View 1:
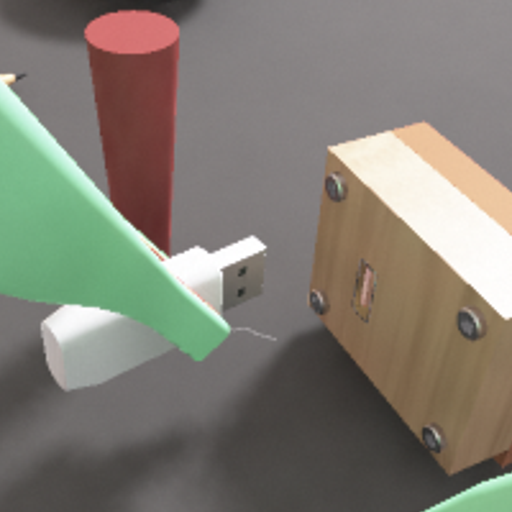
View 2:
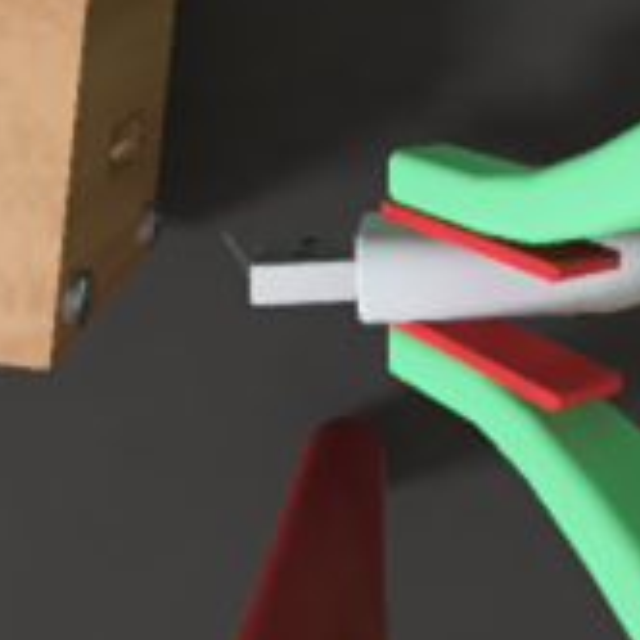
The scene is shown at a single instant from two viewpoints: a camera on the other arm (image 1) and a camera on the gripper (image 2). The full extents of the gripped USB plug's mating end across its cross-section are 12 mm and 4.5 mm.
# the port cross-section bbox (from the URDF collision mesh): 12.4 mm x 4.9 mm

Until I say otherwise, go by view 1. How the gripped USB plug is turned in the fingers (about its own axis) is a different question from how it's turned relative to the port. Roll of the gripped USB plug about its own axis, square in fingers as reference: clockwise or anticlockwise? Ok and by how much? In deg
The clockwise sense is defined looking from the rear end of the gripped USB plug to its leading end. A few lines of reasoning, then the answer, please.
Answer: Across its leading end, its midline runs from (251, 259) to (265, 271)
Square in the fingers, that would run from (251, 259) to (265, 271)
So it's rolled about 0°
So: 0 degrees
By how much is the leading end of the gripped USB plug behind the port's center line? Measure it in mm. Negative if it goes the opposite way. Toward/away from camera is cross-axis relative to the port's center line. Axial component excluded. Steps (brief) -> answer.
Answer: View 1: leading end at (258, 265), port at (364, 291)
View 2: leading end at (258, 270), port at (126, 142)
Let g be the gap along the axis, d the offset away from view 1's camera, and s the offset downward in view 1
s ≈ -11.4 mm
In view 1 it looks 18.0 mm out along the axis: 0.87 g + 0.49 d + 0.02 s = 18.0
In view 2 it looks 12.7 mm across the axis (down is positive): 0.52 d - 0.85 s = 12.7
Solving: g = 17.7 mm, d = 5.8 mm
So: 5.8
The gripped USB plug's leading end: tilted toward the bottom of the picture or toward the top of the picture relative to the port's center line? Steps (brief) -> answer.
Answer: Leading end at (258, 265)
30 mm back along its center line: (128, 323)
If it were straight, that would be at (116, 308)
The difference has a component of 18.1 px toward the bottom of the picture
At about 5.41 px/mm, that's 18.1 / 5.41 = 3.3 mm
Its rear end leans asin(3.3 / 30) = 6° that way, so its leading end points toward the top of the picture
So: up
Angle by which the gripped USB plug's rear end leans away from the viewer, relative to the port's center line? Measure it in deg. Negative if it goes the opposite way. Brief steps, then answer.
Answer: If it were straight, the gripped USB plug would be seen about 67° from end-on
It's seen about 60° from end-on
Its rear end leans 67 - 60 = 7° toward the viewer, so its leading end points away from the viewer
So: -7
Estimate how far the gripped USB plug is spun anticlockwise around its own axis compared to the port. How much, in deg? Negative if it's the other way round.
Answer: 0
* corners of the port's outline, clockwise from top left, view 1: (361, 260), (375, 275), (366, 321), (353, 306)
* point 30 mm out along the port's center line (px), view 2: (376, 170)
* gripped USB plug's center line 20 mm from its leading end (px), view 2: (432, 261)
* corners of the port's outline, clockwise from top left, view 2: (114, 131), (141, 113), (137, 153), (109, 174)
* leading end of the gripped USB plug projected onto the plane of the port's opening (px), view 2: (107, 253)
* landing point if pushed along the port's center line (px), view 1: (334, 241)
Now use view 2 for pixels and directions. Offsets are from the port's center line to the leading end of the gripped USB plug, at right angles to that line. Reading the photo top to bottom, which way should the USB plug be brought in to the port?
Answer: Toward the top
